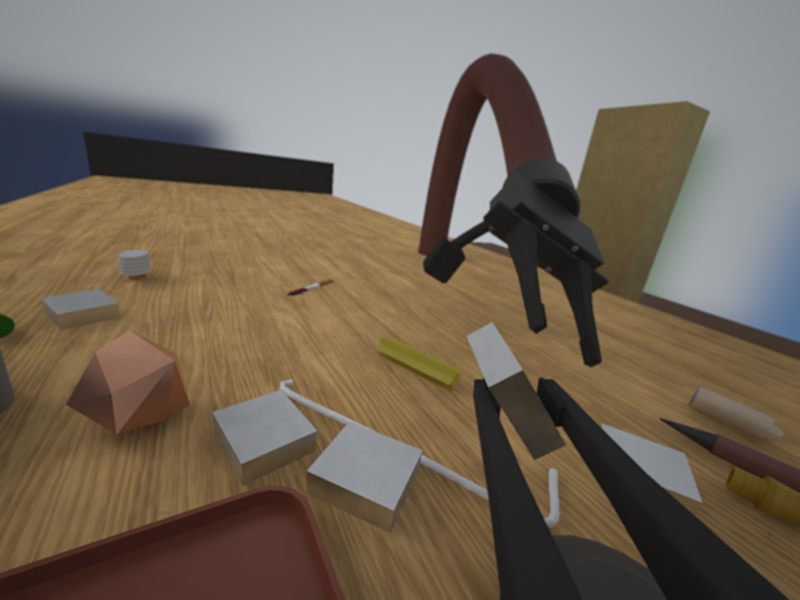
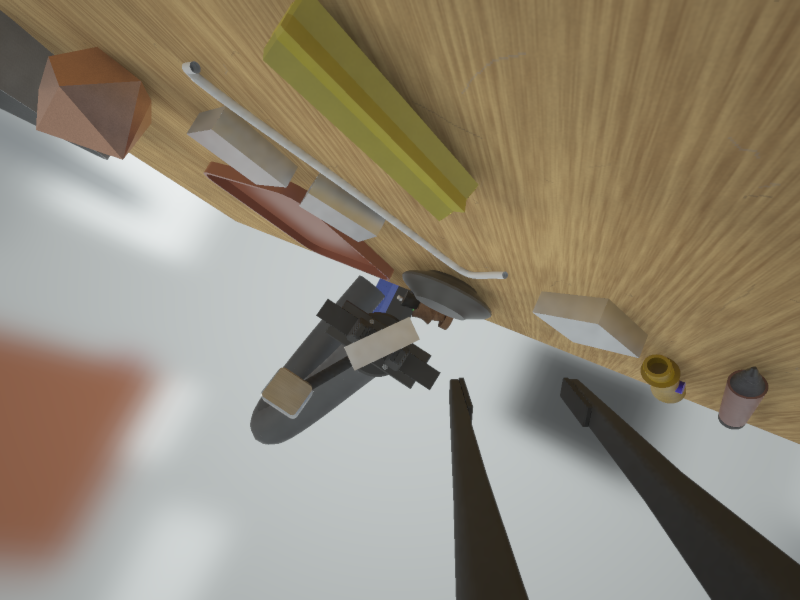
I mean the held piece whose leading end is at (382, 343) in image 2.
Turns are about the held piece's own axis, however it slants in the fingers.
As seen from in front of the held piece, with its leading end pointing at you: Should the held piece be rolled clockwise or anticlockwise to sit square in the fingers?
Anticlockwise
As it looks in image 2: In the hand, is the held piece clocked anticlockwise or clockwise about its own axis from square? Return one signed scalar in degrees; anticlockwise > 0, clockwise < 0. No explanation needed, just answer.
-32
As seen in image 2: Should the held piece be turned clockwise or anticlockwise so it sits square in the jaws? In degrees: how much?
Anticlockwise, 32 degrees
